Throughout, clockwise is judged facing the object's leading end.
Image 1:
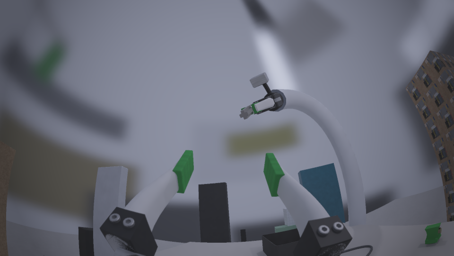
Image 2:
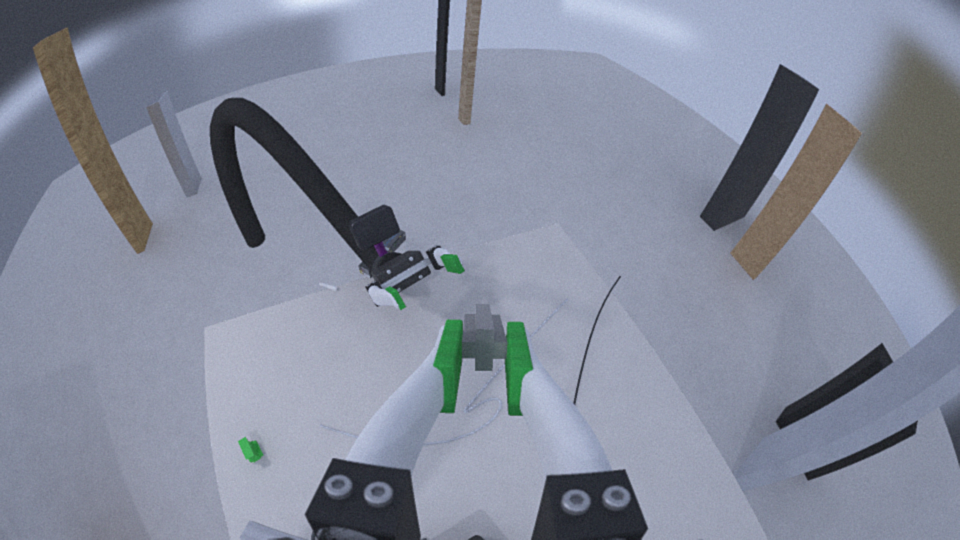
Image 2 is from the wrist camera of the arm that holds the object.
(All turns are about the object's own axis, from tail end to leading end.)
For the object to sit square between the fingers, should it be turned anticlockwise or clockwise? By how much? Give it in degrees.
anticlockwise, 0.2°
